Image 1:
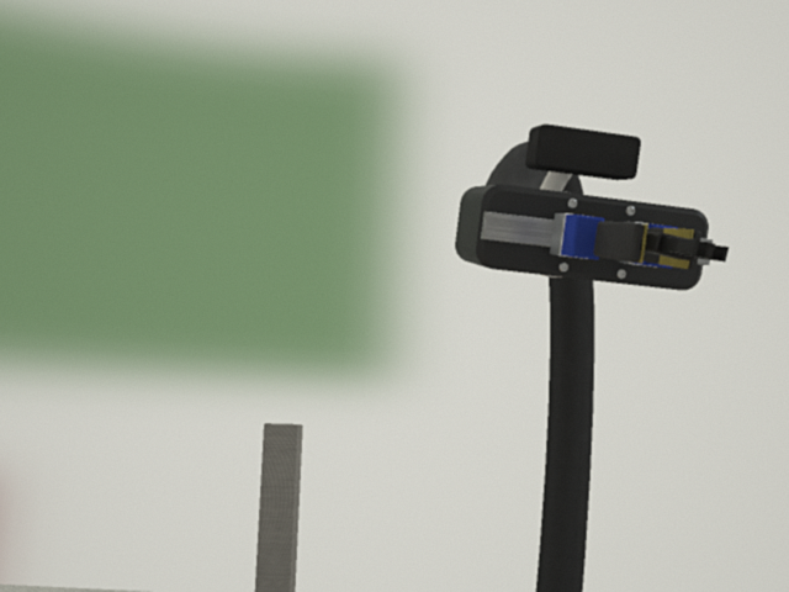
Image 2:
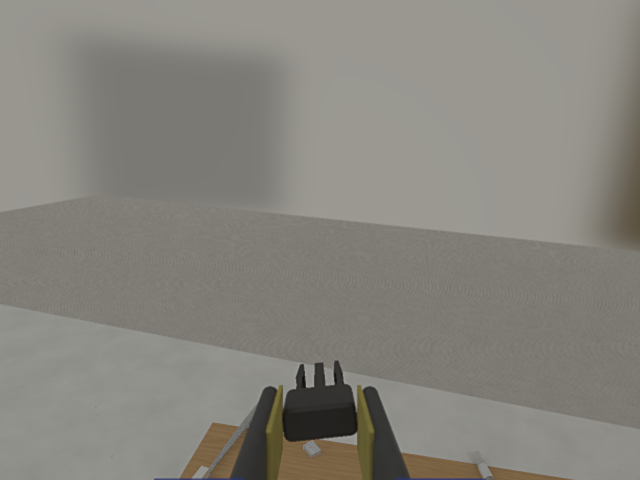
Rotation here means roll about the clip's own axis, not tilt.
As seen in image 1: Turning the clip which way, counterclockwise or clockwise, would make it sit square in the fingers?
counterclockwise
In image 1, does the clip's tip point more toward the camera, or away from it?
toward
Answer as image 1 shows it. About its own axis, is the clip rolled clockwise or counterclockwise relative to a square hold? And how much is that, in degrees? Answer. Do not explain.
clockwise, 6°
